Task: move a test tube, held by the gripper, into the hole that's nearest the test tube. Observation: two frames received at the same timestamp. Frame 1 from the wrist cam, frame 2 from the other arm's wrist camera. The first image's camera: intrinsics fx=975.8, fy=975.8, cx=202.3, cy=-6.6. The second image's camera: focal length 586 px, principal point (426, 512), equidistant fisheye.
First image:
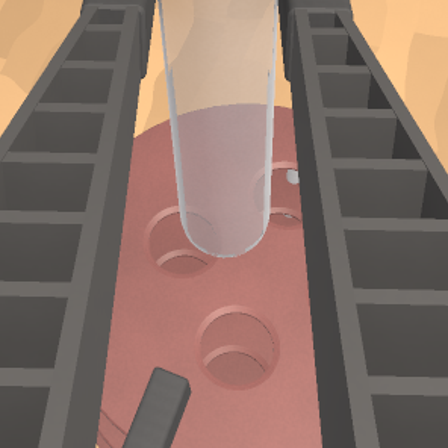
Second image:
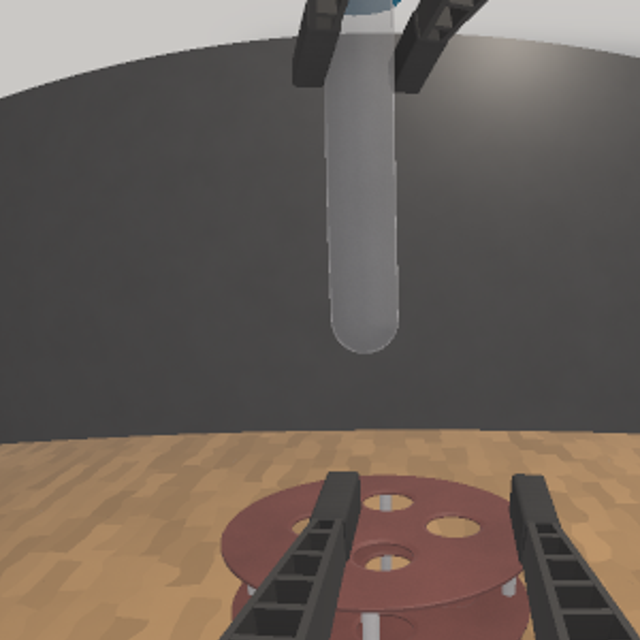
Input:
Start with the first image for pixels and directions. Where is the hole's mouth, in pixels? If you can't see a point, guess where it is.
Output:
(237, 346)
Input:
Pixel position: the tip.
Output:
(225, 232)
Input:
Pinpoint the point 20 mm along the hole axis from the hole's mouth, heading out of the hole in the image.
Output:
(239, 316)
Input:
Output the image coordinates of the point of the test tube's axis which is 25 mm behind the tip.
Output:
(223, 173)
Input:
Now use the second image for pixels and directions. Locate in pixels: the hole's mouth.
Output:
(383, 554)
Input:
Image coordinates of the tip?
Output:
(366, 352)
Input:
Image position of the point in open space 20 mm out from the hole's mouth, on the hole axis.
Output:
(382, 495)
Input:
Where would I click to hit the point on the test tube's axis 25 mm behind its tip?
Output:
(363, 265)
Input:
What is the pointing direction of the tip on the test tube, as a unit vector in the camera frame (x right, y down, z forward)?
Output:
[0.02, 0.92, 0.39]
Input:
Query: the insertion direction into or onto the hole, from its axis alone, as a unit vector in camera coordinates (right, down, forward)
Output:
[-0.01, 0.93, 0.38]
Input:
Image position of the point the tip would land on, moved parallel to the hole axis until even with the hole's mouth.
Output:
(370, 555)
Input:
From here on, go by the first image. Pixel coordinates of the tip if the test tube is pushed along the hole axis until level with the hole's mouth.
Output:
(221, 345)
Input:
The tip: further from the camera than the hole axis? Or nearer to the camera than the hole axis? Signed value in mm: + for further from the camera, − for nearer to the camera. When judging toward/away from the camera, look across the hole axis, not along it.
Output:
0
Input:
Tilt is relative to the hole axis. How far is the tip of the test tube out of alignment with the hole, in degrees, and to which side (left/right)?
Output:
2 degrees, right
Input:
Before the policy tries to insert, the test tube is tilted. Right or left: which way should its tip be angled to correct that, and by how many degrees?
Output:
Left, 2 degrees
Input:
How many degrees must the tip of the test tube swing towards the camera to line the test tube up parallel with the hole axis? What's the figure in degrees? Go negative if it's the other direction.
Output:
0
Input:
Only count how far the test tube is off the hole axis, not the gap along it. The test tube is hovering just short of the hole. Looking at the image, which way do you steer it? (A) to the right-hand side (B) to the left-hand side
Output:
A
